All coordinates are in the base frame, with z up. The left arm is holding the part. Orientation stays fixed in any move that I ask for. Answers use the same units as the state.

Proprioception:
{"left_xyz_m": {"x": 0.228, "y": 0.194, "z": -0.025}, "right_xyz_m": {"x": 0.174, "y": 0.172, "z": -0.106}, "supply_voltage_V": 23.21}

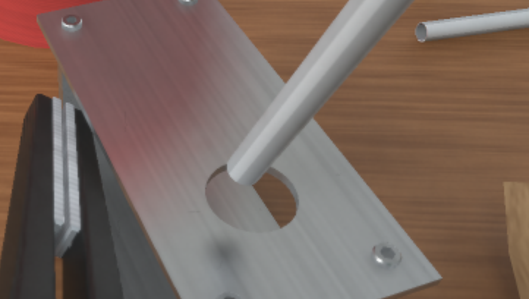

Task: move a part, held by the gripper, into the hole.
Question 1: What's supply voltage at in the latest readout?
23.21 V
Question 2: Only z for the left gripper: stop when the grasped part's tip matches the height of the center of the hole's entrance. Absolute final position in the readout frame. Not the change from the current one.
{"x": 0.228, "y": 0.194, "z": -0.035}
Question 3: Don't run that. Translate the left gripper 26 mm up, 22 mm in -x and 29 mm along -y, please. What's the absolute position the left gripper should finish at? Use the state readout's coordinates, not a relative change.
{"x": 0.206, "y": 0.165, "z": 0.001}
